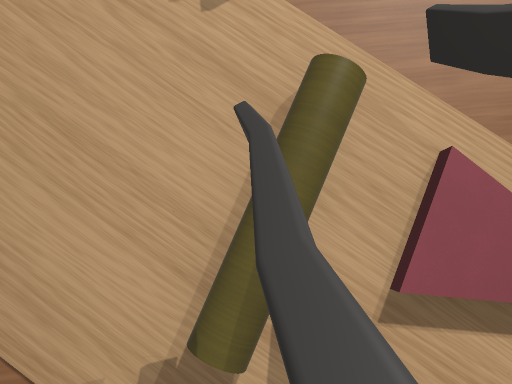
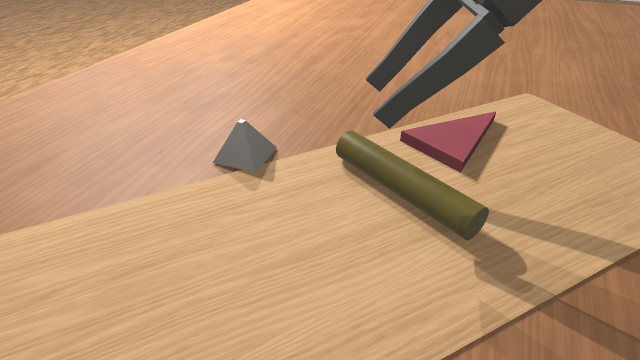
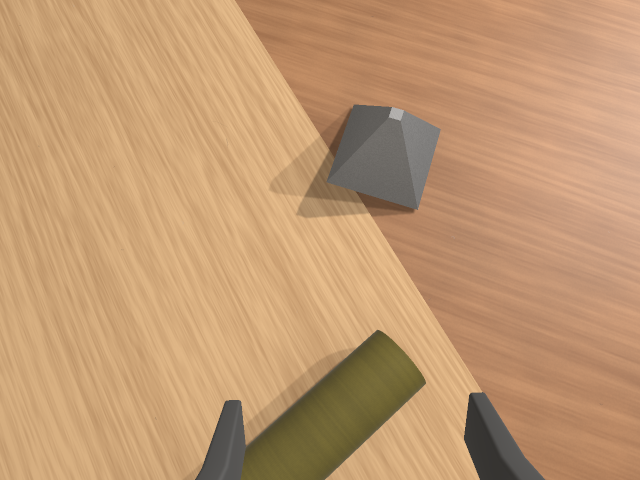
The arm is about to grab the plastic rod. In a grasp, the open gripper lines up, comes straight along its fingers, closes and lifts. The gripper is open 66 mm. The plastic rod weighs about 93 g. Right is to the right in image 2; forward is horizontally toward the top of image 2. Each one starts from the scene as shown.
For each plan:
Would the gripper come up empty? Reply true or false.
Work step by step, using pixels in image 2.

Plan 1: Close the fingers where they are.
Open fingertips: (381, 119) and (372, 86)
Their height above the table: 73 mm
Way in: clear.
Between the pads: nothing. They close 50 mm short of it.
Answer: true

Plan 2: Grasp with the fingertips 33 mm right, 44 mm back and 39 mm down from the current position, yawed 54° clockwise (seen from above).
Open fingertips: (388, 181) and (444, 155)
Their height above the table: 34 mm
Way in: clear.
The fingers overlap it by 2 mm from their tips.
They meet a corner or a slope.
That's too steep for friction to hold.
Answer: true
